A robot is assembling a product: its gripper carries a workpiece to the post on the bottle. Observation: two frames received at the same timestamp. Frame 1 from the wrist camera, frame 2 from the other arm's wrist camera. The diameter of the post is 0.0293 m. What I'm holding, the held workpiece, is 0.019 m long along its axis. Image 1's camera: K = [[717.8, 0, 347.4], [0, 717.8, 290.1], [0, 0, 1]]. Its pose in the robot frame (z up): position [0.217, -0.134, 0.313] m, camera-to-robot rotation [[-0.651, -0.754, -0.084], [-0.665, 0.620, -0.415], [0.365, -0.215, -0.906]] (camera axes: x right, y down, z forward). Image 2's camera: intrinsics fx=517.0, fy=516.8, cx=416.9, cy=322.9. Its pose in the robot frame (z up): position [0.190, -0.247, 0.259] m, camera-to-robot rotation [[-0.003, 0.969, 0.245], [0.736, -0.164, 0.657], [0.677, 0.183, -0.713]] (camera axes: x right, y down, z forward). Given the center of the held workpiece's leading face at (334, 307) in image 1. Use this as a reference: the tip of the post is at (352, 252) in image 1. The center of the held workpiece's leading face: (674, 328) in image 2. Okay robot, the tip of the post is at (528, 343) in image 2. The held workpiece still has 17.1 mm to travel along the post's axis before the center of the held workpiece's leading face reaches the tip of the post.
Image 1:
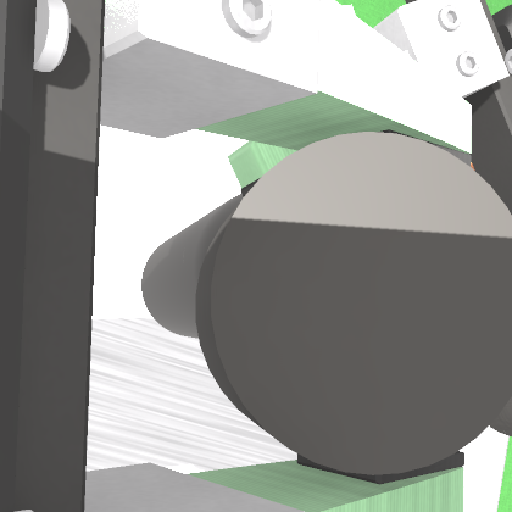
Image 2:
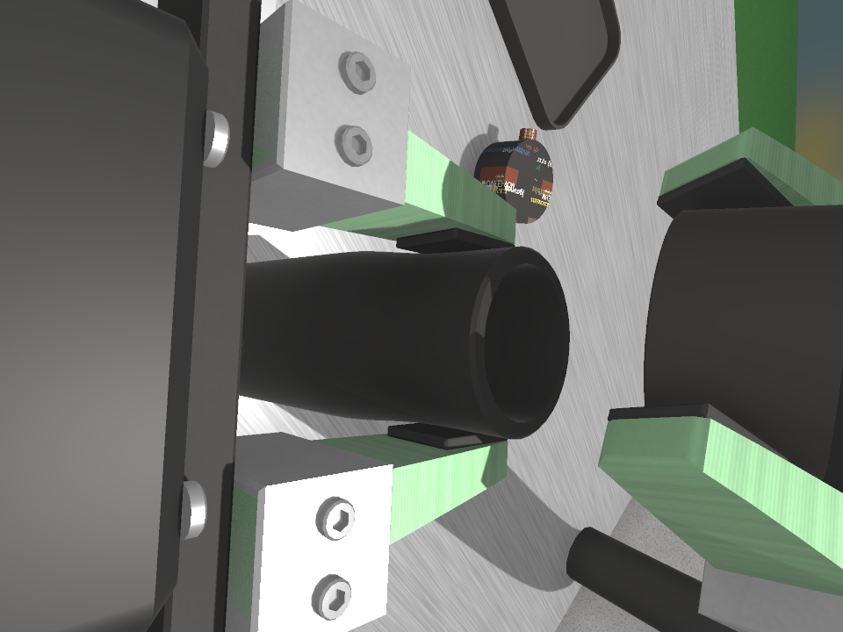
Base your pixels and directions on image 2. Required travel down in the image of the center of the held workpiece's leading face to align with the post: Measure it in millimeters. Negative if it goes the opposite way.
3.0
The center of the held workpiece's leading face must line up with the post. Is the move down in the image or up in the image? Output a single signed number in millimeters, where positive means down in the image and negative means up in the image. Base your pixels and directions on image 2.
3.0
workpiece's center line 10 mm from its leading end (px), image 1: (358, 304)
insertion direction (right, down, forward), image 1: [-0.38, 0.03, 0.92]
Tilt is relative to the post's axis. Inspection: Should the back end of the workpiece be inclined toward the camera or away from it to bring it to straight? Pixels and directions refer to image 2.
The back end should be inclined 5° toward the camera.
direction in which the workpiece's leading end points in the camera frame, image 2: [-0.79, -0.09, 0.60]
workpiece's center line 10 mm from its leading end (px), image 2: (754, 335)
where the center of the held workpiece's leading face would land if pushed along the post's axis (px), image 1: (292, 308)
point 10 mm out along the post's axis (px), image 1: (379, 247)
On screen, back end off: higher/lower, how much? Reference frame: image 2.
Lower, 4°
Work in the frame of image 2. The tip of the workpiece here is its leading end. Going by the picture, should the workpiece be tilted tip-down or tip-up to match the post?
tip-down
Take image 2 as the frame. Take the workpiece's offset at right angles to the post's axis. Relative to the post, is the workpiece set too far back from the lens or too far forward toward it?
Too far back from the lens, 12.4 mm.
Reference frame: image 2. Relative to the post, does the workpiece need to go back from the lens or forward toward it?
Forward toward the lens, 12.4 mm.
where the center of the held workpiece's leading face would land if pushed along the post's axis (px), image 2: (566, 325)
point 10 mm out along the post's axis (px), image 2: (592, 346)
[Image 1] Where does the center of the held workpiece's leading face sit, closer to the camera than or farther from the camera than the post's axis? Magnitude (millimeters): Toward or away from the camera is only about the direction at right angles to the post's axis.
10.6 mm closer
